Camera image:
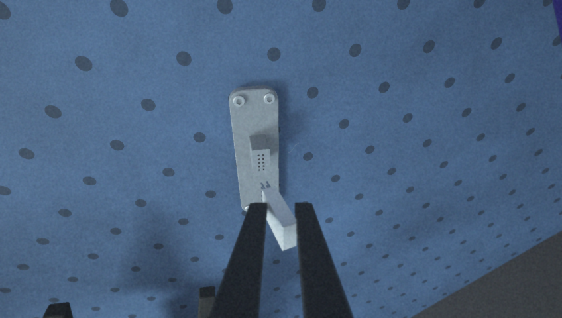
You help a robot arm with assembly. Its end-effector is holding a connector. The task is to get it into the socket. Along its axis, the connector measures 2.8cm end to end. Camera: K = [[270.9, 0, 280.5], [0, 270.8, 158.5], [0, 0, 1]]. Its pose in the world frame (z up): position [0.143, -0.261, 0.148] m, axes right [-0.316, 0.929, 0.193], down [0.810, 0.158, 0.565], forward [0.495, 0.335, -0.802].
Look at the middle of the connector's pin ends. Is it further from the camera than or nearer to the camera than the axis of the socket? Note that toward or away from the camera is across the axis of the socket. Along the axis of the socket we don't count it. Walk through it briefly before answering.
Tip at [264, 191], socket at [261, 162]
Gap along the axis ≈ 33.3 mm
Pushed straight in, it lands at [255, 151]
Its miss has a component of 12.3 px nearer to the camera
Scale that way ≈ 1.45 px/mm
Offset = 12.3 / 1.45 = 8.5 mm
Answer: nearer

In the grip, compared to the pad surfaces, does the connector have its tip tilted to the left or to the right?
left

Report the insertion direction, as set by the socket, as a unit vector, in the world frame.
[0.00, 0.00, -1.00]

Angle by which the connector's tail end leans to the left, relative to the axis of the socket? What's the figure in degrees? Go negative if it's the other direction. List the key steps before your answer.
Tip at [264, 191]
20 mm back along its center line: [281, 221]
If it were straight, that would be at [271, 224]
The difference has a component of 10.1 px to the right
At about 2.51 px/mm, that's 10.1 / 2.51 = 4.0 mm
Its tail end leans asin(4.0 / 20) = 12° that way, so its tip points to the left
Answer: -12

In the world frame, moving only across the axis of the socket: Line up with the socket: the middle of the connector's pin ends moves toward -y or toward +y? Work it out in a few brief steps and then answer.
Move to the right ≈ 1.7 mm, along [-0.45, 0.89, 0.00]
Move further from the camera ≈ 8.5 mm, along [0.89, 0.45, 0.00]
y: 1.7 × 0.89 + 8.5 × 0.45 = 5.3 mm
Answer: +y

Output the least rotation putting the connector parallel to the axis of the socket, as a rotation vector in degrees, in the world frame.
[11, 4, 0]

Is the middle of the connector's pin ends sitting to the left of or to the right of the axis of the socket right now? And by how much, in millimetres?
left, 1.7 mm

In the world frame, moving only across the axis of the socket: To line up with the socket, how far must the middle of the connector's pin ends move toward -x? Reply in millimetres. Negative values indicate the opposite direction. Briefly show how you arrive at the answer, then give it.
Move to the right ≈ 1.7 mm, along [-0.45, 0.89, 0.00]
Move further from the camera ≈ 8.5 mm, along [0.89, 0.45, 0.00]
x: 1.7 × -0.45 + 8.5 × 0.89 = 6.8 mm
Answer: -6.8

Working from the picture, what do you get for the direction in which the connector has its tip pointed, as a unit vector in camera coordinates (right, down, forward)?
[-0.39, -0.52, 0.76]
